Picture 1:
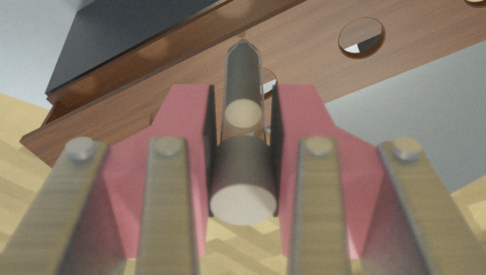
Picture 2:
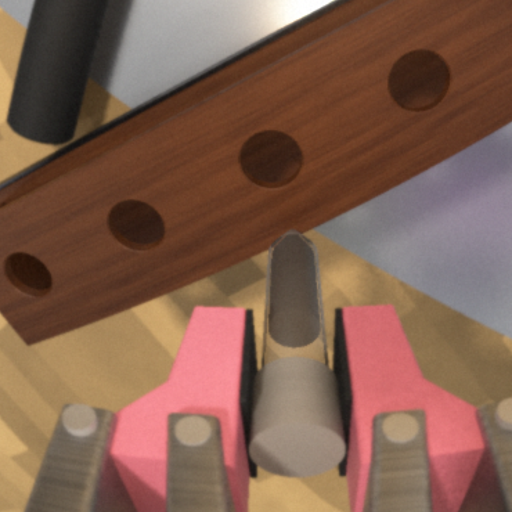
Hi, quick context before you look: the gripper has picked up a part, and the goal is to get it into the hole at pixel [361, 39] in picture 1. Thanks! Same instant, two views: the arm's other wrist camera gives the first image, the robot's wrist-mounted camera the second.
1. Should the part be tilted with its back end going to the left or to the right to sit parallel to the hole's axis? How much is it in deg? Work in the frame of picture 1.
left, 1°
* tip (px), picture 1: [243, 42]
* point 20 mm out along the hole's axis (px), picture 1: [375, 72]
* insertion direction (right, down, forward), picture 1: [0.01, -0.67, 0.74]
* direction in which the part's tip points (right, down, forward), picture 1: [0.00, -0.68, 0.74]
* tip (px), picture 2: [292, 234]
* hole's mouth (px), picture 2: [135, 226]
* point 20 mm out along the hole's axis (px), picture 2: [115, 269]
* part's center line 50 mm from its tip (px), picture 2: [295, 375]
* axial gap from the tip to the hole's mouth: 2.4 mm
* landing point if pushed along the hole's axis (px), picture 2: [292, 229]
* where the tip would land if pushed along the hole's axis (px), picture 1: [243, 38]
